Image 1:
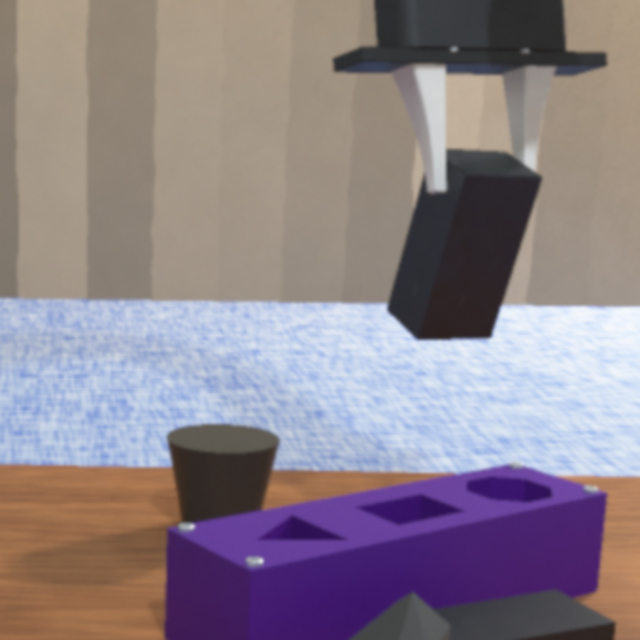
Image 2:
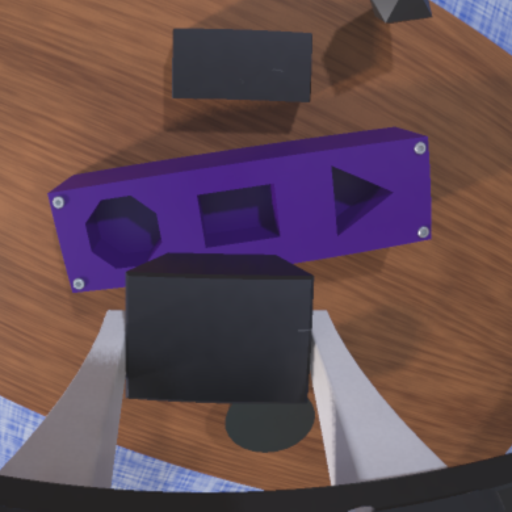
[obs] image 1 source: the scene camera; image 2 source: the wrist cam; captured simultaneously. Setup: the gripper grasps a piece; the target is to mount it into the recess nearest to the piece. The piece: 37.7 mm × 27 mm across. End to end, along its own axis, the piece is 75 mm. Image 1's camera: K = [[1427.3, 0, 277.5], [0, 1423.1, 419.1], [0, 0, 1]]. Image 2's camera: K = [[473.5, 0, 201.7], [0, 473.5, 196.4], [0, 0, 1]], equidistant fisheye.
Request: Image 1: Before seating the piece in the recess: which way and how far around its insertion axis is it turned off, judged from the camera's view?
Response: clockwise 10°
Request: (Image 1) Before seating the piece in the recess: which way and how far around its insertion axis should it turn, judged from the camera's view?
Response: counterclockwise 10°
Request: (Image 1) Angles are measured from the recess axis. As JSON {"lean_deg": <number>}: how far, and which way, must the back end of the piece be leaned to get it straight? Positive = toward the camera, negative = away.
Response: {"lean_deg": -14}
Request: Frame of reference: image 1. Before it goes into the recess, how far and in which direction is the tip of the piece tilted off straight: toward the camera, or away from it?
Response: 14° away from the camera
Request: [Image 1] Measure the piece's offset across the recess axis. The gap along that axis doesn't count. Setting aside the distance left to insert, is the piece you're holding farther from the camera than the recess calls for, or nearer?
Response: Farther
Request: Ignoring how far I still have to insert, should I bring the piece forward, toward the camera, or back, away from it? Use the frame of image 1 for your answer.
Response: I should bring it forward.
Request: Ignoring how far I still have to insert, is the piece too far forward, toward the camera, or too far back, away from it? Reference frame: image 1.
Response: It's too far back.
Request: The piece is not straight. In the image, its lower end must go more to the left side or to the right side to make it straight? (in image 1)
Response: right
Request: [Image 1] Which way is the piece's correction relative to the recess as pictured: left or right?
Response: Left
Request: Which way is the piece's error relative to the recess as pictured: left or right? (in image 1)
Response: Right
